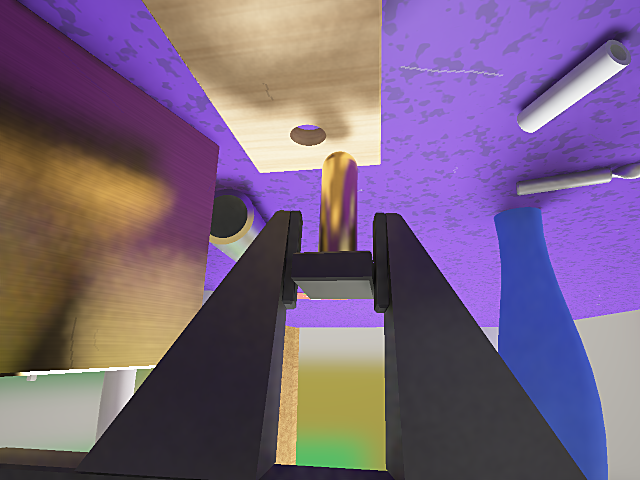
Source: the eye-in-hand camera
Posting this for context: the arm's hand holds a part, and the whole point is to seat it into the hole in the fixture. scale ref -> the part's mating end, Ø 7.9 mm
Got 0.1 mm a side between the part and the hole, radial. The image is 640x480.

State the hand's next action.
Swing the part's rear end 6 degrees away from the camera, pivoting on its tip. Move the part 7.3 mm left and 2.2 mm toward the camera. Then slide it straight in.
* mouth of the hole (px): (308, 135)
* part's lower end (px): (340, 155)
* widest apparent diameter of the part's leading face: 16 px
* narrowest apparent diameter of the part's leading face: 10 px
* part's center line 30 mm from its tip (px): (336, 283)
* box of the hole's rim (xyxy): [290, 124, 326, 145]
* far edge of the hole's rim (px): (308, 145)
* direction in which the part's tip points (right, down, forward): [0.05, -0.92, 0.40]
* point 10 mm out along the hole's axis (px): (307, 176)
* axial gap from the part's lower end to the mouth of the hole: 3.5 mm
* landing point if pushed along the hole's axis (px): (340, 141)
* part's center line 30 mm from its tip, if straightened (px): (341, 286)
